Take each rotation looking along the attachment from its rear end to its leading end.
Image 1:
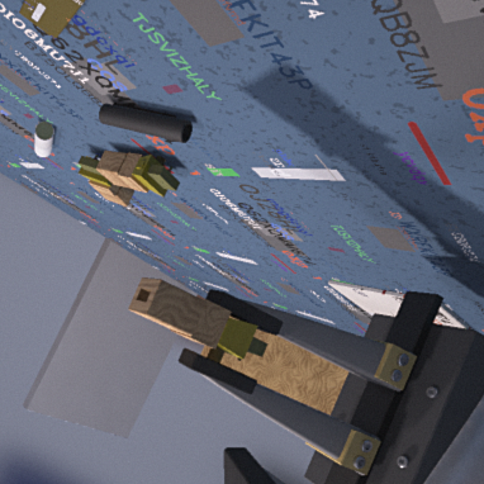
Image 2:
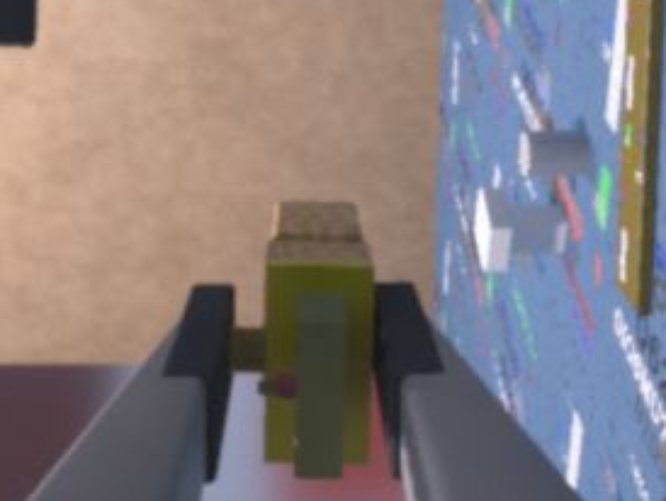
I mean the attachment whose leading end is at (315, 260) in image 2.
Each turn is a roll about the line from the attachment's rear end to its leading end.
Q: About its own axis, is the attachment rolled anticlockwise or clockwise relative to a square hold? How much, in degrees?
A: clockwise, 2°

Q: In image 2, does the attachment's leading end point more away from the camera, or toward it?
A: away
